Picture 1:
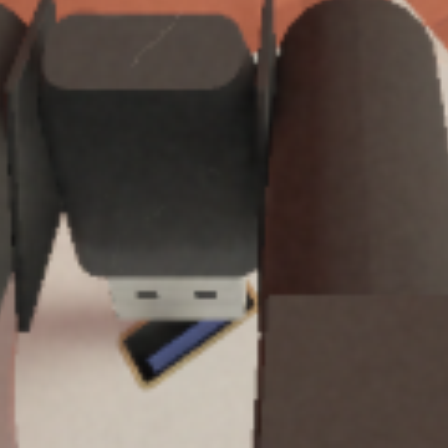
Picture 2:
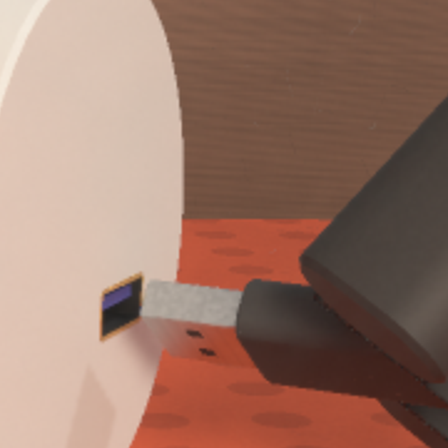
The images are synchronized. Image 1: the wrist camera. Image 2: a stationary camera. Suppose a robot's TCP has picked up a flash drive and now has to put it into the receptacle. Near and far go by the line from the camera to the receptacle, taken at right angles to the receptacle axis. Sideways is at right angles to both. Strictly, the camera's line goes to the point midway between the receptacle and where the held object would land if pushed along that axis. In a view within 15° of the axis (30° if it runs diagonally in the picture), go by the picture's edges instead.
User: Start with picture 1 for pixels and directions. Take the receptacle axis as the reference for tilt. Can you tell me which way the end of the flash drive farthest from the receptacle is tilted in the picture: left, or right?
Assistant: Right
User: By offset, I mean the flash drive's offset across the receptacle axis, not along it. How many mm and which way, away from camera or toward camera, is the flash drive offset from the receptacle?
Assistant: 0.9 mm away from the camera.
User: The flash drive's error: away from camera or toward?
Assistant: Away from the camera.
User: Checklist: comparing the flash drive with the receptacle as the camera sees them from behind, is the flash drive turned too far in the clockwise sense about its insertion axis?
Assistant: Yes
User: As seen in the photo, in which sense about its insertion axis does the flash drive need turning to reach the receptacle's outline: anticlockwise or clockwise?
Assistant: anticlockwise
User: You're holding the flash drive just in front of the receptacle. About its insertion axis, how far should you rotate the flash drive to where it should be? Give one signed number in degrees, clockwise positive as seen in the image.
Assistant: -34.6°
